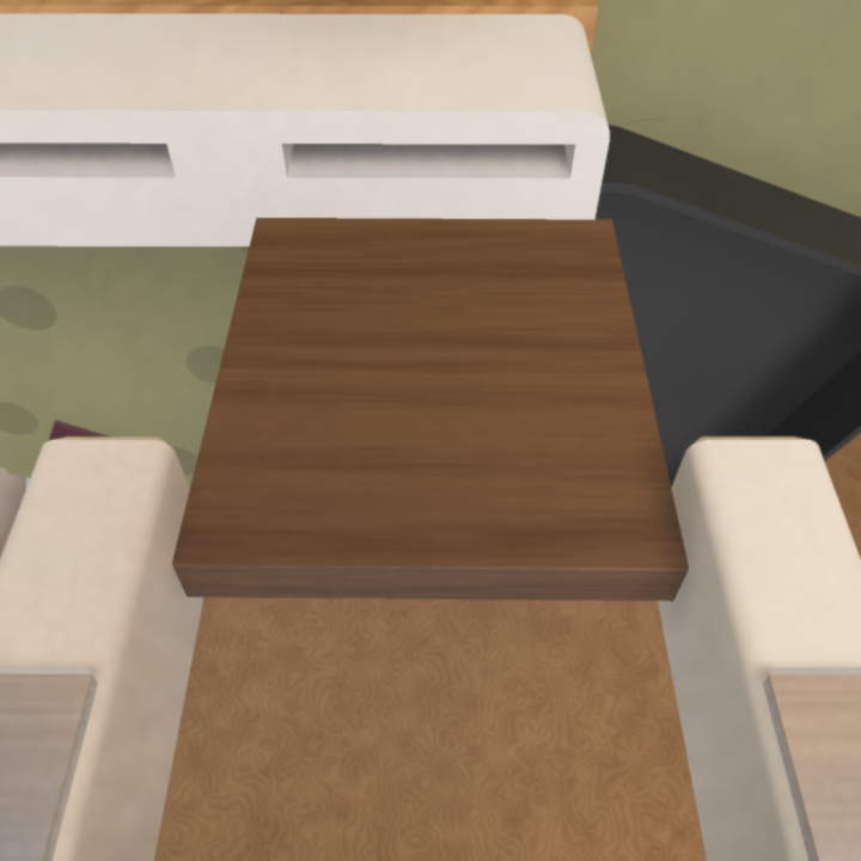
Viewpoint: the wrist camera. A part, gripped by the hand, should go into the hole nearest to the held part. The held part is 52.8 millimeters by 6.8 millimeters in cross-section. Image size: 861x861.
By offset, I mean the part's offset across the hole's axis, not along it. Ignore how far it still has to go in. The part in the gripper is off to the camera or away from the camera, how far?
To the camera, 7.8 mm.
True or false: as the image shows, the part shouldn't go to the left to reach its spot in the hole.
False
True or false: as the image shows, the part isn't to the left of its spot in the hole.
True
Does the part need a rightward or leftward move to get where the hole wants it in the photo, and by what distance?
Leftward, 0.9 mm
